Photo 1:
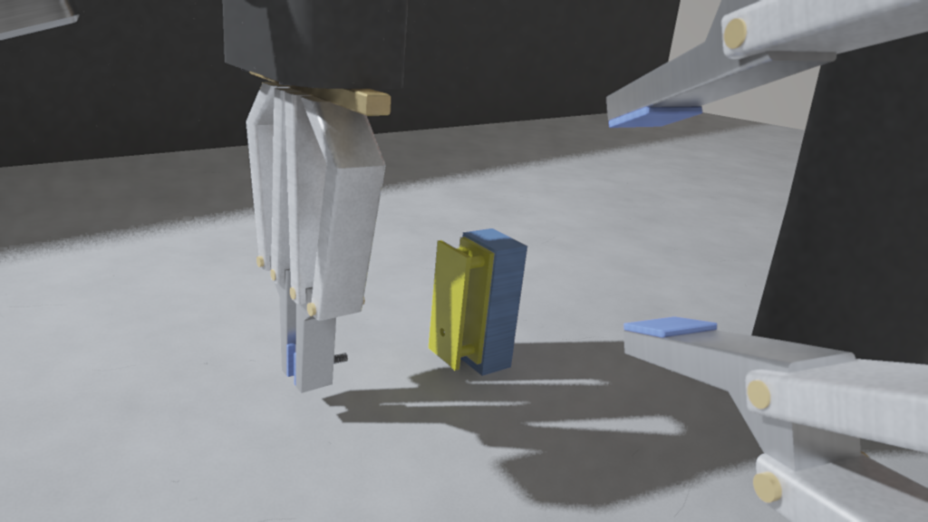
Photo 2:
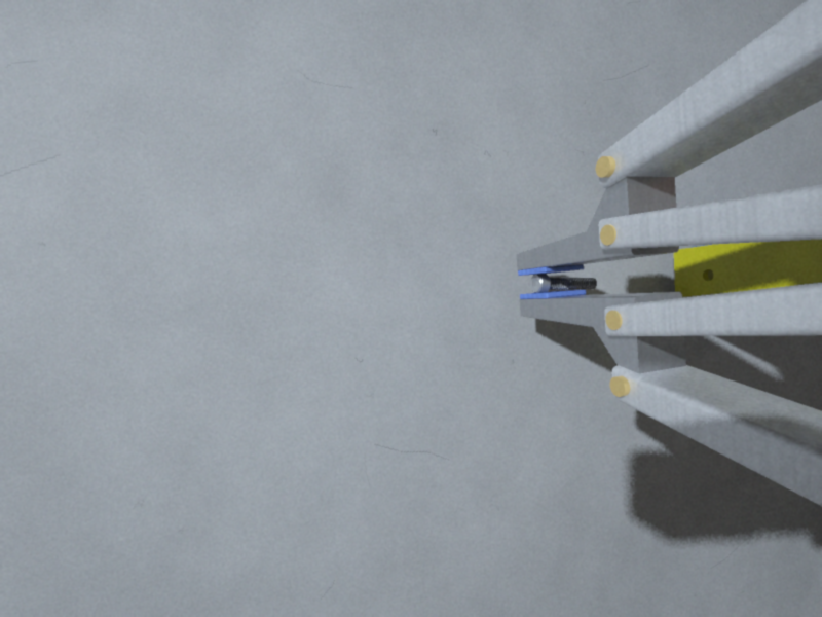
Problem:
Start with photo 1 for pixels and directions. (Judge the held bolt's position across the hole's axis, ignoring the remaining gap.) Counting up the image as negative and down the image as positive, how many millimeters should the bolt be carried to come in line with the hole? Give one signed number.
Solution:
-0.6 mm

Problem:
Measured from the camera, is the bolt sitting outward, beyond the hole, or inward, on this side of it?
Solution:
Inward

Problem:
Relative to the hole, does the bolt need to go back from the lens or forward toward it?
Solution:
Back from the lens, 0.8 mm.

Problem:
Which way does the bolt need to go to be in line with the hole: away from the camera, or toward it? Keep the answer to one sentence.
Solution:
It needs to go away from the camera.
